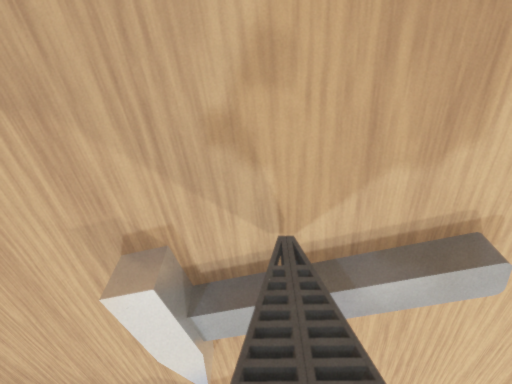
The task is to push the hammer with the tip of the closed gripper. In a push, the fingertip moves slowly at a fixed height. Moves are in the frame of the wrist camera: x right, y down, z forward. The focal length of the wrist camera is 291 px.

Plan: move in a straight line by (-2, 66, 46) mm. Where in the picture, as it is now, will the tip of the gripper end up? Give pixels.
(275, 334)

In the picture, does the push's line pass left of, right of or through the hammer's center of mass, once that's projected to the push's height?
Right of it

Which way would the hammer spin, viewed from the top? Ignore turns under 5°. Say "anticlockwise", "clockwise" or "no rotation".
clockwise

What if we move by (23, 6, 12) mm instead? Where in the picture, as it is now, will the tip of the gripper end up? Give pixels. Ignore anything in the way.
(327, 250)
